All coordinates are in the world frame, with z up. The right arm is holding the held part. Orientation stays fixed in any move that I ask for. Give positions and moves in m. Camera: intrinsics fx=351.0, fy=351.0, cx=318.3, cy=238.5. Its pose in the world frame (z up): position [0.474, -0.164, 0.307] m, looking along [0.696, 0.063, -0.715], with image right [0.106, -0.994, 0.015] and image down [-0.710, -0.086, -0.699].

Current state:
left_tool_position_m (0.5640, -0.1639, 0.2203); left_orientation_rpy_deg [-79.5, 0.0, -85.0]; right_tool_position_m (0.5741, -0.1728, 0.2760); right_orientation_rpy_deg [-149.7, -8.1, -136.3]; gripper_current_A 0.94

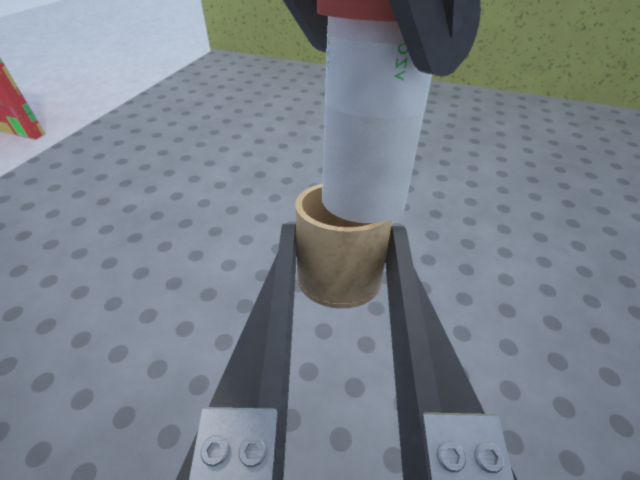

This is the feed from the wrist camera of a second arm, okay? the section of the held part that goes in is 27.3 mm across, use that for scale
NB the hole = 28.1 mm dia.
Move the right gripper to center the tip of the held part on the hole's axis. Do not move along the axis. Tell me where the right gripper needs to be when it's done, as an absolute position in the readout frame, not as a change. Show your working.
Now at (0.5741, -0.1728, 0.2760)
Move by (-0.0010, 0.0061, 0.0001)
x: 0.5741 - 0.0010 = 0.5731
y: -0.1728 + 0.0061 = -0.1667
z: 0.2760 + 0.0001 = 0.2761
=> (0.5731, -0.1667, 0.2761)
